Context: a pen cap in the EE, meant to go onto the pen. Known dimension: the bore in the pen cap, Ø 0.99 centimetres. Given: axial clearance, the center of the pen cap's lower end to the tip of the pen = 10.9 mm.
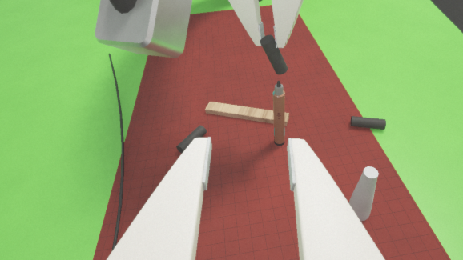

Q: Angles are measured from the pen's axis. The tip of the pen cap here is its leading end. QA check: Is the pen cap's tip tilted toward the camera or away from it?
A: The tip is tilted 6.6° away from the camera.
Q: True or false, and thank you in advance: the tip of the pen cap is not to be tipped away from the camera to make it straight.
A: True
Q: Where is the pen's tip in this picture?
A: (278,81)
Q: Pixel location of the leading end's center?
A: (281,70)
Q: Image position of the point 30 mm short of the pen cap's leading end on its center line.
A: (270,46)
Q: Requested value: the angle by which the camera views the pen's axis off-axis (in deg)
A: 52.9°
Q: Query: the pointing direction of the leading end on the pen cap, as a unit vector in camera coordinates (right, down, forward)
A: [0.40, 0.64, 0.66]
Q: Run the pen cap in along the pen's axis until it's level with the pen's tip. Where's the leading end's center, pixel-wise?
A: (281,79)
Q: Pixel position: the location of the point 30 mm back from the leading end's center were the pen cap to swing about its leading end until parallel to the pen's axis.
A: (281,42)
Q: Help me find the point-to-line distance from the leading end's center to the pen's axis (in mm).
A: 4.2 mm
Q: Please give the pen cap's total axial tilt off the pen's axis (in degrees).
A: 20.9°
